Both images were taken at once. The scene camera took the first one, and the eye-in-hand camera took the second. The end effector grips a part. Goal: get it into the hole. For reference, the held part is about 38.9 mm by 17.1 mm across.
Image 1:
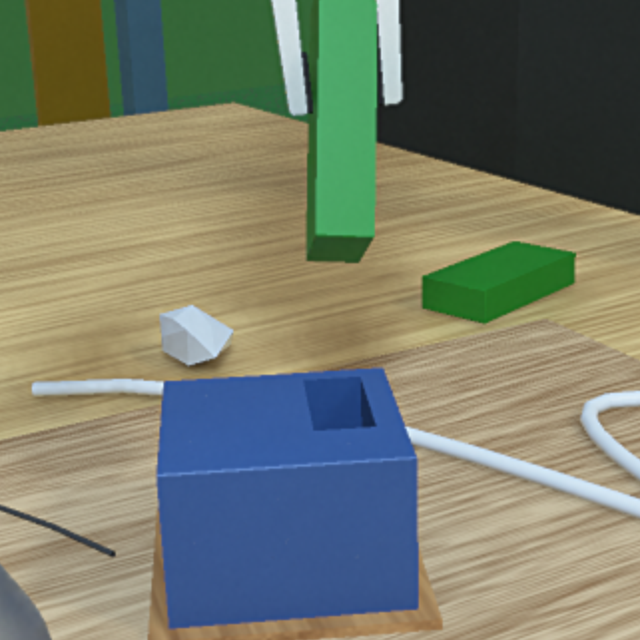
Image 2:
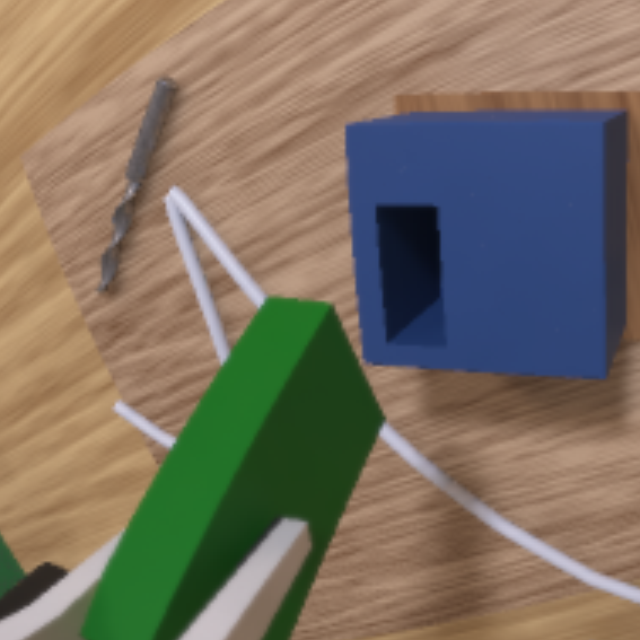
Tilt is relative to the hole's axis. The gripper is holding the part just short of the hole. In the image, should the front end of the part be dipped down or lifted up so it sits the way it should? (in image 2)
down
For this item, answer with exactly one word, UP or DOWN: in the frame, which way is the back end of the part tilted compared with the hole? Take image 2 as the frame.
DOWN
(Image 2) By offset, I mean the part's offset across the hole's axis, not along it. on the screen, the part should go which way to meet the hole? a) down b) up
b
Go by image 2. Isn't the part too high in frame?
No
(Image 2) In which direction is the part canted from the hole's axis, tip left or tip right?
Right
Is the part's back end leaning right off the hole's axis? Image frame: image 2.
No
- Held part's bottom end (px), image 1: (338, 250)
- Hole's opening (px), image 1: (338, 402)
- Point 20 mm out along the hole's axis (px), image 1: (336, 341)
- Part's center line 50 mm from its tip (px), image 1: (340, 90)
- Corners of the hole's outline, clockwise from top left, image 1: (303, 380), (360, 376), (376, 426), (313, 431)
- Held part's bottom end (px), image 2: (329, 359)
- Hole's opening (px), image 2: (410, 277)
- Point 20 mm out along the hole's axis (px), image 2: (381, 298)
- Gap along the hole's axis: 4.70 cm
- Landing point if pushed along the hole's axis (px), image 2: (405, 299)
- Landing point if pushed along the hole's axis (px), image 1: (342, 394)
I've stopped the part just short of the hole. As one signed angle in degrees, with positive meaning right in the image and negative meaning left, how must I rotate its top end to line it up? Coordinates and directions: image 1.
-2°
